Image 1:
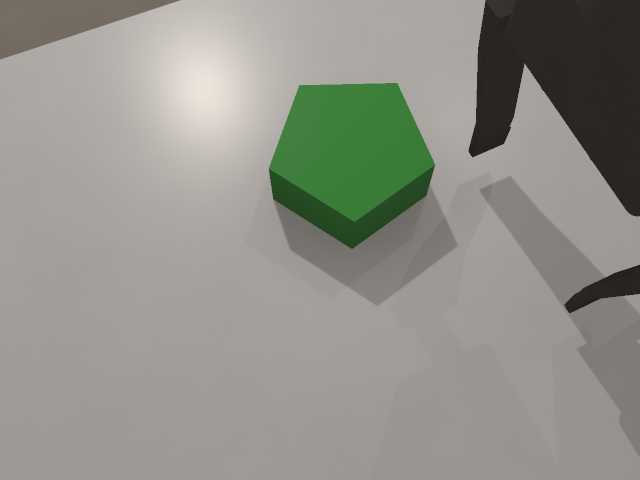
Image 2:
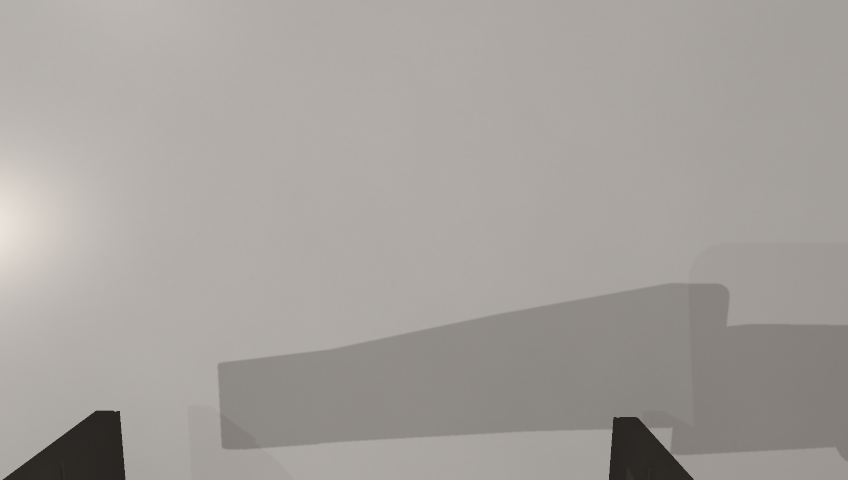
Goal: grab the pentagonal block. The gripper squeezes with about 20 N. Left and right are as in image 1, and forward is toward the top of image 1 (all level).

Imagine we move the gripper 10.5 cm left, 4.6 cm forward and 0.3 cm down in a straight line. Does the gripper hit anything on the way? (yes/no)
yes
